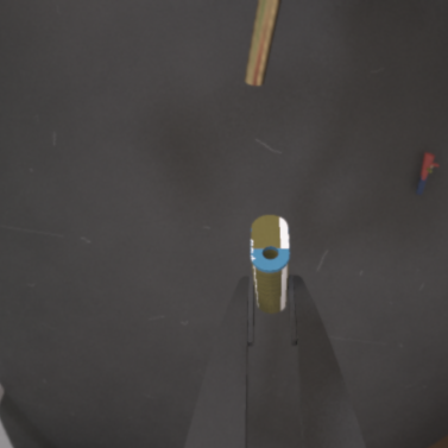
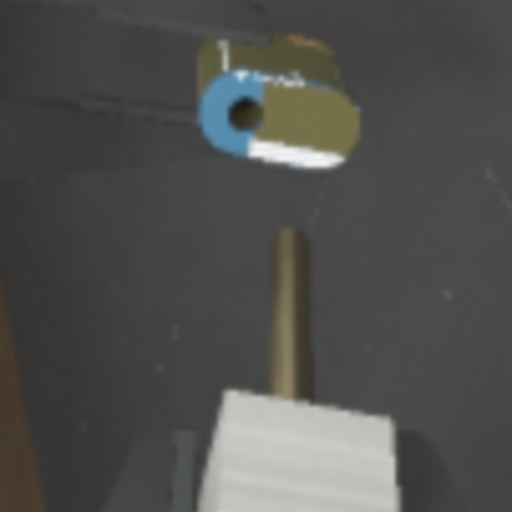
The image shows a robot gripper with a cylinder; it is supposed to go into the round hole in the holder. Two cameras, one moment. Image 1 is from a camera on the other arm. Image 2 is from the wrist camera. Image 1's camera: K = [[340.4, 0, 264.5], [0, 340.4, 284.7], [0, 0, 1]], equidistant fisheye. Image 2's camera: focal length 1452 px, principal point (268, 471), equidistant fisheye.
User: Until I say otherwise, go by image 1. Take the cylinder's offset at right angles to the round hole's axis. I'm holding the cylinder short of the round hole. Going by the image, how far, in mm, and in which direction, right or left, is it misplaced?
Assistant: 2.7 mm, left
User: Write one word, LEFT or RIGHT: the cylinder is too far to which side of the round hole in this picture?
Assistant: LEFT
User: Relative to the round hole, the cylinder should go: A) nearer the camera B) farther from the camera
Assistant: A
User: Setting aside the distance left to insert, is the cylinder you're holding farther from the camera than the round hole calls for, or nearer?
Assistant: Farther
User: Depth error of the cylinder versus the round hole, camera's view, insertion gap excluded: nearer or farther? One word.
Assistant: farther
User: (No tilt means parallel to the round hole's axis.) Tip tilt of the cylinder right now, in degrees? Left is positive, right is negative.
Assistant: +11°
